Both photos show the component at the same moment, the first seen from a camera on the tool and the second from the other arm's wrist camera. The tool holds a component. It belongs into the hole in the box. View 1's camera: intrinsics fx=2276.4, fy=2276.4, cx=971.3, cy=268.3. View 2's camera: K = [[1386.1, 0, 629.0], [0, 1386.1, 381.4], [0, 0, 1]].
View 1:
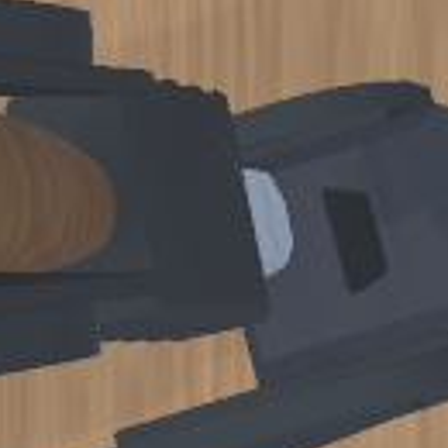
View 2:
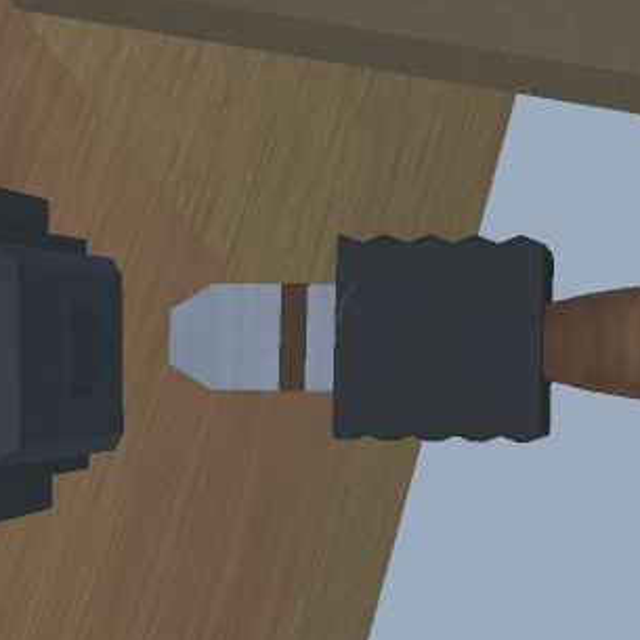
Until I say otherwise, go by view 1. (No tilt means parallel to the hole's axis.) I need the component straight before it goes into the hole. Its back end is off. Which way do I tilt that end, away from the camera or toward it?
Away from the camera.
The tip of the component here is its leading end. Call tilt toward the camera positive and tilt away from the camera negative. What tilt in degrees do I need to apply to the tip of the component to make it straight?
+2°
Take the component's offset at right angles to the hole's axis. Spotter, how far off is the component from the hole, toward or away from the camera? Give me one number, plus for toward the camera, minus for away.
-2.7 mm
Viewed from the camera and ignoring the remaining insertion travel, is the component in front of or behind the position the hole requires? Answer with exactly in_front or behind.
behind
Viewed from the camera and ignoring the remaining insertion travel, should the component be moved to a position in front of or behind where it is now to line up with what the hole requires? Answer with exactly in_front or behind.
in_front
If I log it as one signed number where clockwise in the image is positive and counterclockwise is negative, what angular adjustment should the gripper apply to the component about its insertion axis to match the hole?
-4°
